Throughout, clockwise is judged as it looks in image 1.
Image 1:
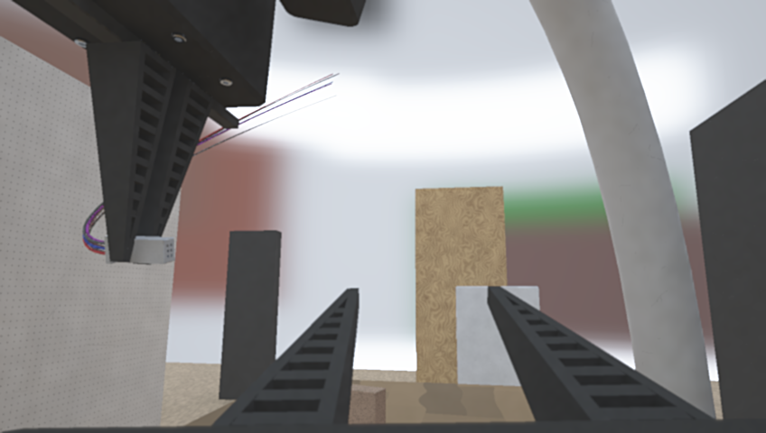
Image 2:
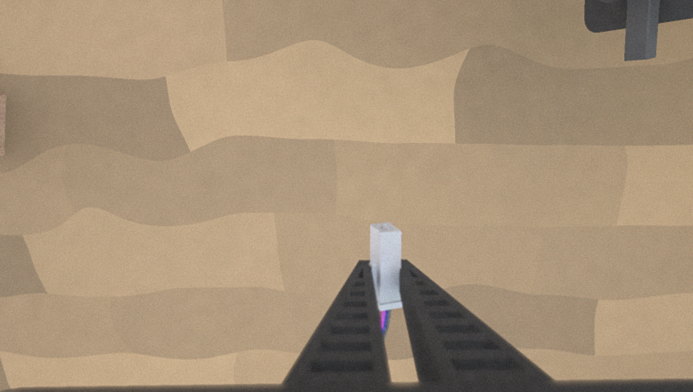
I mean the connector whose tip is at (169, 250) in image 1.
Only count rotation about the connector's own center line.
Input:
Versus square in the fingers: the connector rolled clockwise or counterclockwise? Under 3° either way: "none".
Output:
counterclockwise

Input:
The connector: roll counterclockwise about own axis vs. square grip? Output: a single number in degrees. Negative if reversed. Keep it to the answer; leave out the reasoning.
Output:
16
